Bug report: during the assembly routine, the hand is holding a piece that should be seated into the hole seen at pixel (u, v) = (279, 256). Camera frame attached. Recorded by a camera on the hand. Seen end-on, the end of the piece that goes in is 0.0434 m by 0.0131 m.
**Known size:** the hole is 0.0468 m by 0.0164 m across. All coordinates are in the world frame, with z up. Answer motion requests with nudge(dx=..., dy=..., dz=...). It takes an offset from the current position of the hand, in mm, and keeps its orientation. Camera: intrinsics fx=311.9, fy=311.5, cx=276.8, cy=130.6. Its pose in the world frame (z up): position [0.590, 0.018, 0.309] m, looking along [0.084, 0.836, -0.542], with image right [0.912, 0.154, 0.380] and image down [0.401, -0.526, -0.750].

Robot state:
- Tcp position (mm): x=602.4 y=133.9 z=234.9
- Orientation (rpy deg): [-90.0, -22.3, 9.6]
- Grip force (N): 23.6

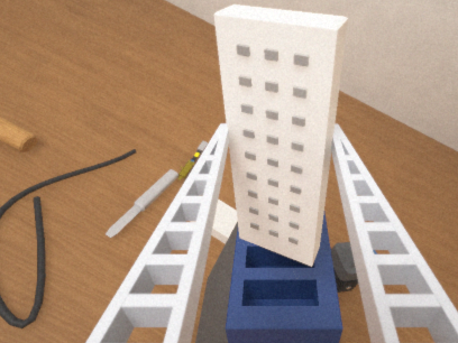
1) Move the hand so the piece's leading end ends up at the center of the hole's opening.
nudge(dx=13.5, dy=20.5, dz=-38.5)
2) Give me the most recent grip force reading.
23.6 N
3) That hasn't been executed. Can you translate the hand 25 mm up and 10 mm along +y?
nudge(dx=0.0, dy=10.0, dz=25.0)
